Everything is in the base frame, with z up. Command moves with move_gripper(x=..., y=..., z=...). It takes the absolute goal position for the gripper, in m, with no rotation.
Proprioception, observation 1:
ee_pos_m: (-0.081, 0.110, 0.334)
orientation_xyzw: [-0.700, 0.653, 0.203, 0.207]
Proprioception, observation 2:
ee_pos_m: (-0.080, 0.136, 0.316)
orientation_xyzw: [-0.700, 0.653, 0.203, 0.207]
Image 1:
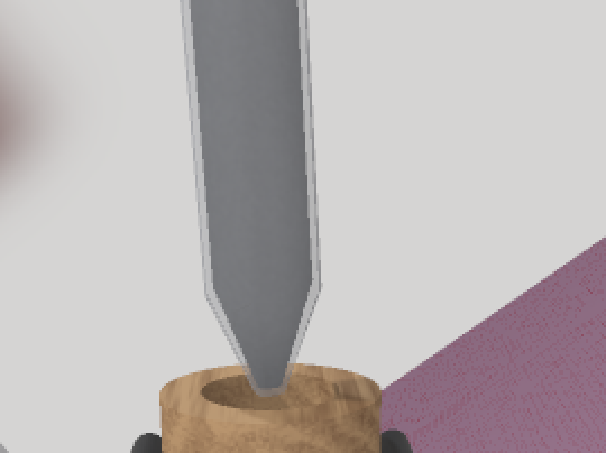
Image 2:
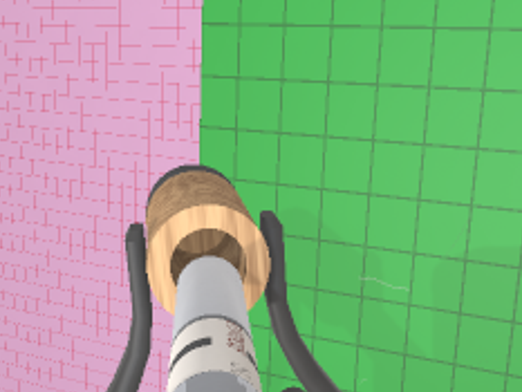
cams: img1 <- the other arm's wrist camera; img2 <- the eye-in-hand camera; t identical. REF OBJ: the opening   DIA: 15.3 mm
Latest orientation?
[-0.700, 0.653, 0.203, 0.207]
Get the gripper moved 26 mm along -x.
move_gripper(x=-0.106, y=0.136, z=0.316)
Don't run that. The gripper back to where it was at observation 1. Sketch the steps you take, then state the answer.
Now at (-0.080, 0.136, 0.316)
Move by (-0.001, -0.026, 0.018)
x: -0.080 - 0.001 = -0.081
y: 0.136 - 0.026 = 0.110
z: 0.316 + 0.018 = 0.334
Final answer: move_gripper(x=-0.081, y=0.110, z=0.334)
